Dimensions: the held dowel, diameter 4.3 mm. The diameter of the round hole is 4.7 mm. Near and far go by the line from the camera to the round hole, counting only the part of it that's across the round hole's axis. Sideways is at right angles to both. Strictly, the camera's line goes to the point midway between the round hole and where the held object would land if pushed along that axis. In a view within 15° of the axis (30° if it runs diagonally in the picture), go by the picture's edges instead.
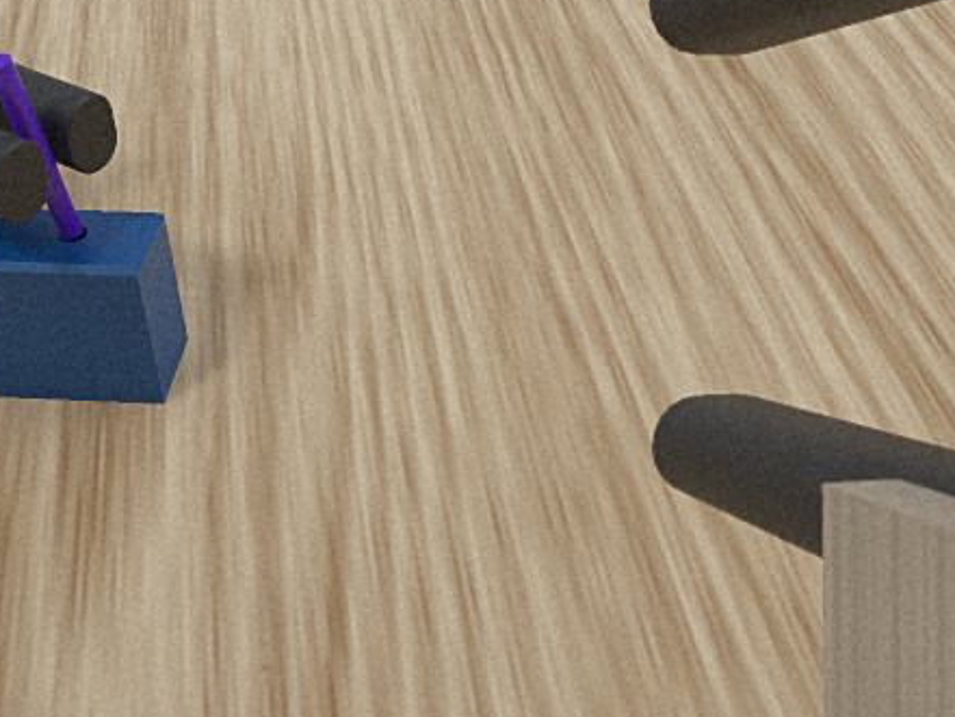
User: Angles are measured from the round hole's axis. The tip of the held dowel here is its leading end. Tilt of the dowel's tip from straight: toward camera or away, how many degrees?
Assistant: Away, 5°
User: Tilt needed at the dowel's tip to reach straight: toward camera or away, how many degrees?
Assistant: Toward, 5°
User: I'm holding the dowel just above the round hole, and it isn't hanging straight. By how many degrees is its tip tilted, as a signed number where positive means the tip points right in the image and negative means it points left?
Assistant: 7°
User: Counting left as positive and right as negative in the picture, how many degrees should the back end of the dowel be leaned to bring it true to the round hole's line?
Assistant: -7°
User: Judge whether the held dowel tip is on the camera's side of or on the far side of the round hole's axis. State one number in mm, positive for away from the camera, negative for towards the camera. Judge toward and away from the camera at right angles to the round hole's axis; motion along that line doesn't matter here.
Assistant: 0.0
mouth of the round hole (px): [72, 233]
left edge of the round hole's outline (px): [59, 236]
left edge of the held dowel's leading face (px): [60, 235]
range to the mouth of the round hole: 28.0 cm
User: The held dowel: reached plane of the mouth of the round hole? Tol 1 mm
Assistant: yes
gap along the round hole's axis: 0.5 mm
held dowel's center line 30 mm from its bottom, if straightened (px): [38, 94]
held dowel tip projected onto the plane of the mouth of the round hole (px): [72, 233]
